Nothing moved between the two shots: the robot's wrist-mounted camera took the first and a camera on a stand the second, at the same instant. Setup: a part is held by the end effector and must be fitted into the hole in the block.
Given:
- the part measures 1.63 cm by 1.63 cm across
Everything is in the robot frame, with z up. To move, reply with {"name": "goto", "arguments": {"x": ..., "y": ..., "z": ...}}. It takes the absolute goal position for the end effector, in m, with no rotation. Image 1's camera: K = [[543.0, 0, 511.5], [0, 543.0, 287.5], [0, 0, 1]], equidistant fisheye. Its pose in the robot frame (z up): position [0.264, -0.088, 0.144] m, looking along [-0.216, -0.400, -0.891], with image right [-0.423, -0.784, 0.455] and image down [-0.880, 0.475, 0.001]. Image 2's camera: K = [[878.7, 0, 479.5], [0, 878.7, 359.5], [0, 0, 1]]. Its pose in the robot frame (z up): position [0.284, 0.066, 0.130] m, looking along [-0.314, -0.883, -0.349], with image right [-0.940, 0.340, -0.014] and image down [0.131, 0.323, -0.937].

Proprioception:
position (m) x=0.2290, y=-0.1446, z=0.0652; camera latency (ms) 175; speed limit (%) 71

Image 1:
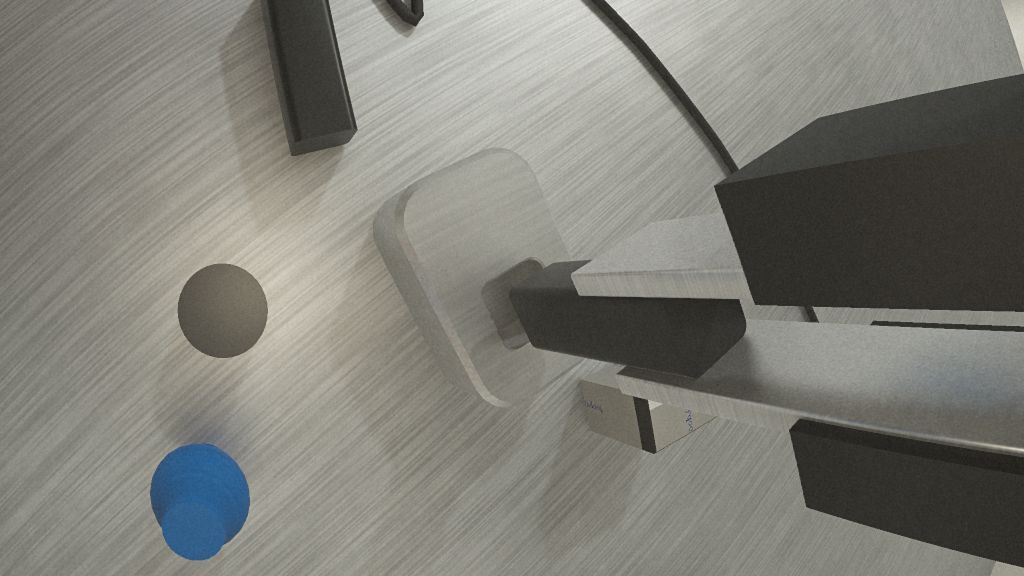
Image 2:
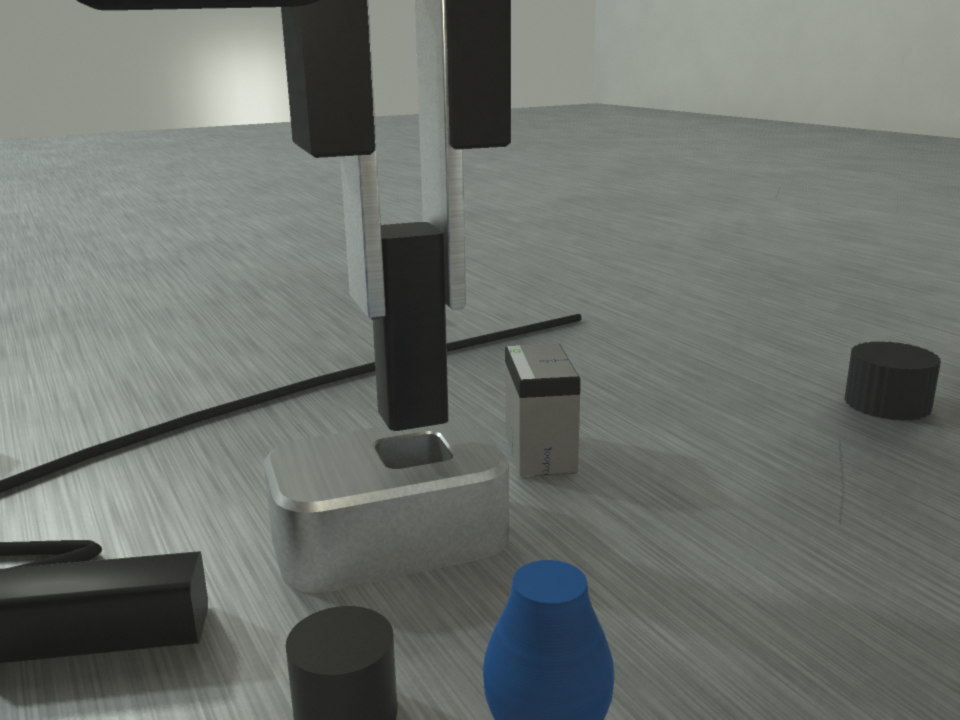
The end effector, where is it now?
x=0.2290, y=-0.1446, z=0.0652

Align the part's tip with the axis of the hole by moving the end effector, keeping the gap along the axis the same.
{"name": "goto", "arguments": {"x": 0.2295, "y": -0.1437, "z": 0.0652}}

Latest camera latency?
175 ms

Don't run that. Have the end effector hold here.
{"name": "goto", "arguments": {"x": 0.2290, "y": -0.1446, "z": 0.0652}}
